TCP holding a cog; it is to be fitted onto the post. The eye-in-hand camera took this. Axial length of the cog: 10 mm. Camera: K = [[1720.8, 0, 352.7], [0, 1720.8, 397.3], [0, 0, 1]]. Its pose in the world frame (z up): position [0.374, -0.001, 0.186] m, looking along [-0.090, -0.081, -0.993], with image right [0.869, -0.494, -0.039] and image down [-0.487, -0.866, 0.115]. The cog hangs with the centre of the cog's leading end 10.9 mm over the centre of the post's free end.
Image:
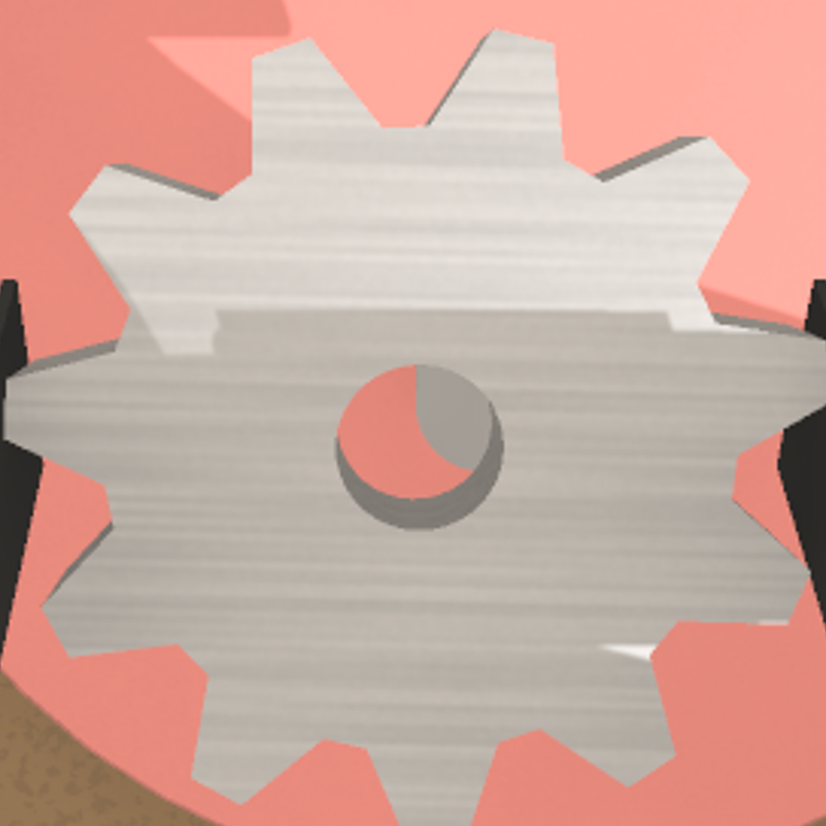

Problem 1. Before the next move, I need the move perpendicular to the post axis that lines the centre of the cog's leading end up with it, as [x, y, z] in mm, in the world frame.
[5.0, -2.6, 0.0]
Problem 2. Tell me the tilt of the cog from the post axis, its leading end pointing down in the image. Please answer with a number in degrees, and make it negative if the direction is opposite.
-2
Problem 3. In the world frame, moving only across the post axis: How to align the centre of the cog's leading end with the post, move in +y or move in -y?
-y
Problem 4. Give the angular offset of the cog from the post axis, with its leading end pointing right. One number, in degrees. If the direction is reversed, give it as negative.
-2
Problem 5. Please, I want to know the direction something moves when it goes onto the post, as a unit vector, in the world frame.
[0.00, 0.00, -1.00]
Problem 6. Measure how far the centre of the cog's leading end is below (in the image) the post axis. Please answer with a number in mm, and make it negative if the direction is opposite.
+0.2
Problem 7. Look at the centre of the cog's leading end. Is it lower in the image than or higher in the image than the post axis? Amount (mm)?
0.2 mm lower
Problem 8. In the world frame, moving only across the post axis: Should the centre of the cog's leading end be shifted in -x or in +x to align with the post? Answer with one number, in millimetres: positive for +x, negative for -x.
+5.0
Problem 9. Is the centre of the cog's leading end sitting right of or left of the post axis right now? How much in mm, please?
5.6 mm left
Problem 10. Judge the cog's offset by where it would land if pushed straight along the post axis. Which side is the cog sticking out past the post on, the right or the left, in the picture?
left
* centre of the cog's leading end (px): (414, 423)
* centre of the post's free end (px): (485, 403)
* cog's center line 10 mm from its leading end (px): (419, 447)
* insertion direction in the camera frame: [0.04, -0.12, 0.99]
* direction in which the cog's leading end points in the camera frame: [0.00, -0.15, 0.99]
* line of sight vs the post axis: 7°
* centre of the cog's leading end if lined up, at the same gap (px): (490, 420)
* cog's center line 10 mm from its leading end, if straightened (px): (413, 442)
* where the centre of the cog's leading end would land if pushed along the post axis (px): (414, 405)
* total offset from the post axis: 5.6 mm
